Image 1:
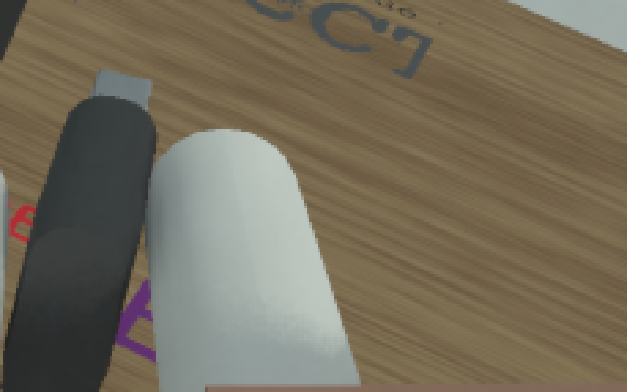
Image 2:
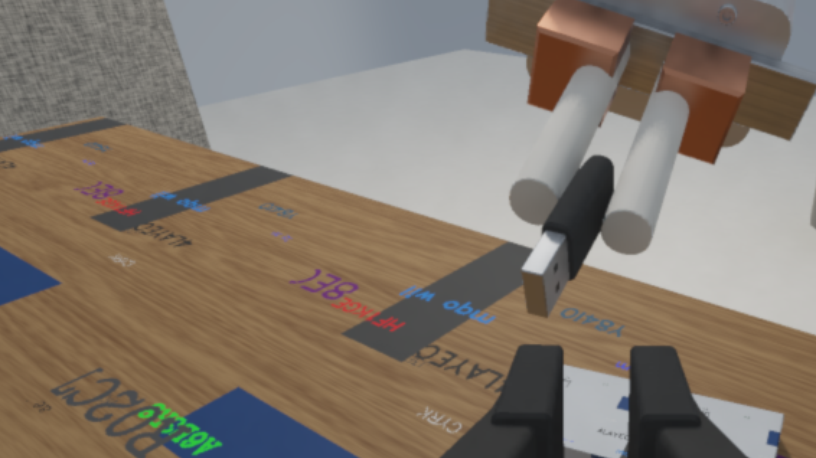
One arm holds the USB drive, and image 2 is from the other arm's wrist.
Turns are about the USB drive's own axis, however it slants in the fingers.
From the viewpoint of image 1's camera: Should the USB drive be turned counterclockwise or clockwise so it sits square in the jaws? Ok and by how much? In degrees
13° counterclockwise
